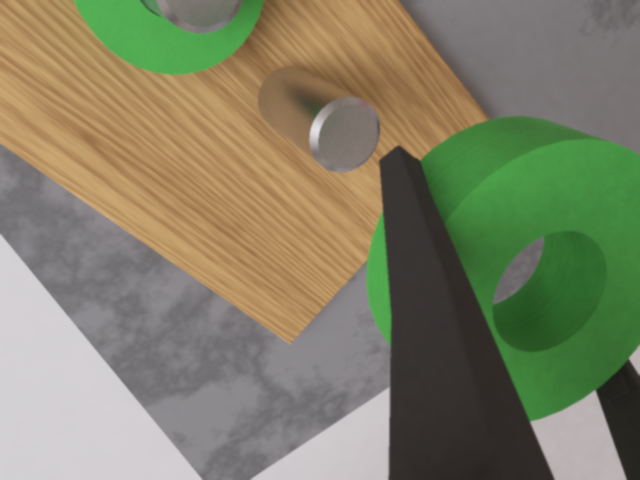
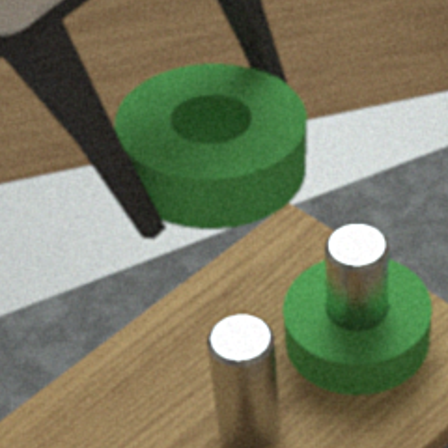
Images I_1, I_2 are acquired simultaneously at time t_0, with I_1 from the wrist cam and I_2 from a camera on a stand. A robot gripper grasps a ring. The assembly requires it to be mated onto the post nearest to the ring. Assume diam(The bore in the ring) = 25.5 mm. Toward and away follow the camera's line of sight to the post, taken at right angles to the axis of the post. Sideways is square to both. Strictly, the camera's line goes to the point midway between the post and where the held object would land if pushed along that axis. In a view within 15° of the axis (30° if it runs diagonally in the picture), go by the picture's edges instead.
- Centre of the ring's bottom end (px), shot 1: [493, 253]
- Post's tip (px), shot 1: [348, 137]
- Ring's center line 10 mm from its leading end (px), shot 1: [520, 272]
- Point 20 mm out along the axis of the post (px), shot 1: [377, 156]
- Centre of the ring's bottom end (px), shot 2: [213, 169]
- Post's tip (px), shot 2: [240, 337]
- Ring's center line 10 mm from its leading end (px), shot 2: [212, 144]
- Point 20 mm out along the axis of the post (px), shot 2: [236, 299]
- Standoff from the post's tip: 79 mm
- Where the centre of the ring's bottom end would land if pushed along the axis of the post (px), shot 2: [231, 332]
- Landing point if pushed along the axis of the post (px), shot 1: [340, 147]

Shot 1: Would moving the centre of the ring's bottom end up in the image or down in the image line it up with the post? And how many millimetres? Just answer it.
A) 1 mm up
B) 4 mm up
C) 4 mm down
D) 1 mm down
B

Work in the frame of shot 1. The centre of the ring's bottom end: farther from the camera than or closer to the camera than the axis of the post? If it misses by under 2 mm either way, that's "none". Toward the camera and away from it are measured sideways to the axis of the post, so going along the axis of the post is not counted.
none

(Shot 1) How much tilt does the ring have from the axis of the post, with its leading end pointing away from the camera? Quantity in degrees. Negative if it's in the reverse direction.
4.6

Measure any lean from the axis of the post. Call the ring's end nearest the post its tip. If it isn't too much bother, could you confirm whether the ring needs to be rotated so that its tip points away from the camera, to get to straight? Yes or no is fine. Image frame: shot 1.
No

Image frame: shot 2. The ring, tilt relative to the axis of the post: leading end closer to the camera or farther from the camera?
Closer

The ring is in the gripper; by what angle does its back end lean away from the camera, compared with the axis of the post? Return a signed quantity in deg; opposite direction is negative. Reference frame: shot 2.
3.6
